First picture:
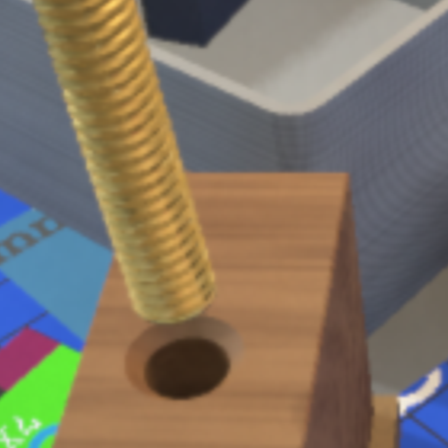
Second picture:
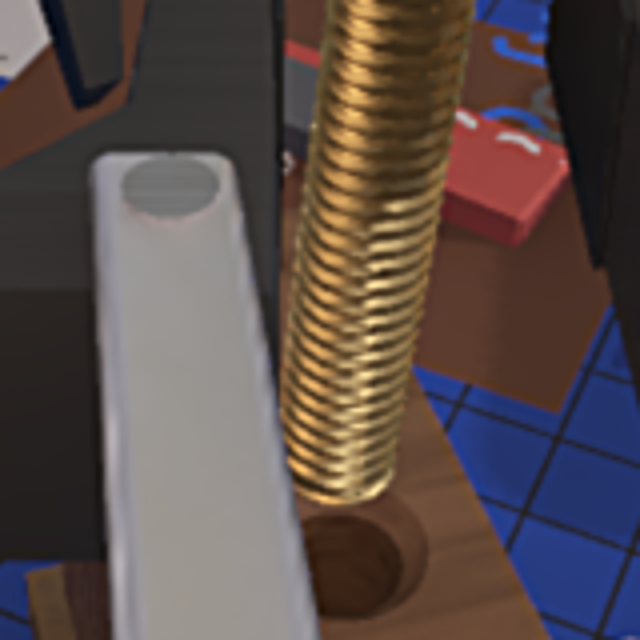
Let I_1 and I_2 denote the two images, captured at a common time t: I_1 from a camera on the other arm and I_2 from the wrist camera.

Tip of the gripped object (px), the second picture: (332, 460)
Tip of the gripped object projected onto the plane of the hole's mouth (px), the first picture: (189, 358)
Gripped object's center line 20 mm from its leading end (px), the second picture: (361, 269)
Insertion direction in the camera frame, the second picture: [0.00, 0.85, 0.53]
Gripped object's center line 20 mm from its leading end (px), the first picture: (133, 159)

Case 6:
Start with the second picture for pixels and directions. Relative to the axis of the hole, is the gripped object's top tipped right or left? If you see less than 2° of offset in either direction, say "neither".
Right

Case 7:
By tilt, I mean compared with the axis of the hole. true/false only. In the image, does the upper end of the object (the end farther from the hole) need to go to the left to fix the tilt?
true
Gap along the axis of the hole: 9.9 mm
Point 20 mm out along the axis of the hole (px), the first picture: (155, 230)
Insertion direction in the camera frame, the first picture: [0.06, 0.70, 0.71]
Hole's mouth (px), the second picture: (338, 547)
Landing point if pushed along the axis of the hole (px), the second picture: (329, 546)
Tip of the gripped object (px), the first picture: (176, 298)
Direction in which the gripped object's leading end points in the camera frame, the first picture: [0.14, 0.72, 0.68]
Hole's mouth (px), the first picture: (184, 356)
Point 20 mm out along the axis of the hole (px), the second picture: (345, 367)

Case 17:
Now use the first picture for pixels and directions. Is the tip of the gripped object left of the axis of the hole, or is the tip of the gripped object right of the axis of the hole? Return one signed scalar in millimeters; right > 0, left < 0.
0.6
